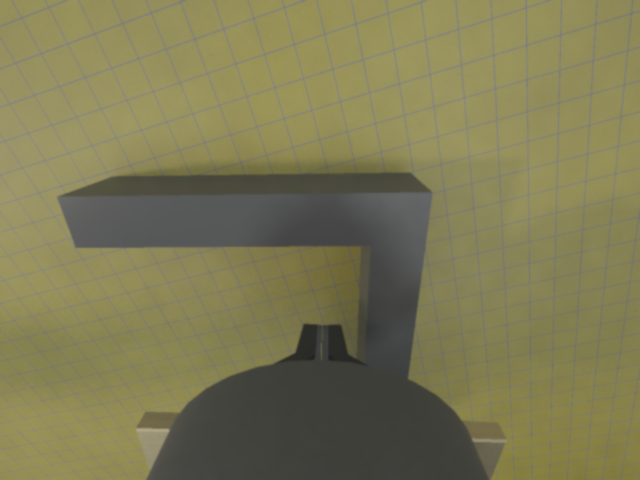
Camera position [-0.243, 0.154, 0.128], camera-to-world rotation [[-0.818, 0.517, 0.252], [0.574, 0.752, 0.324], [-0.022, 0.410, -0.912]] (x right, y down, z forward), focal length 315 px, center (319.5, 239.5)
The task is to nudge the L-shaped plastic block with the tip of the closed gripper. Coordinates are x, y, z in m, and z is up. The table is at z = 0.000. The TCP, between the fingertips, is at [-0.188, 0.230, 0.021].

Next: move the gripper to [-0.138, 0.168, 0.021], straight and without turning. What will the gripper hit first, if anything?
Nothing

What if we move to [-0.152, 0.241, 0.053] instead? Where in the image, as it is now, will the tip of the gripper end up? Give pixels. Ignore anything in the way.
[259, 455]

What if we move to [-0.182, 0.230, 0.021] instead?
[310, 342]

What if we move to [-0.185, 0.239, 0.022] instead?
[327, 354]

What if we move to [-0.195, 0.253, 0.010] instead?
[361, 346]
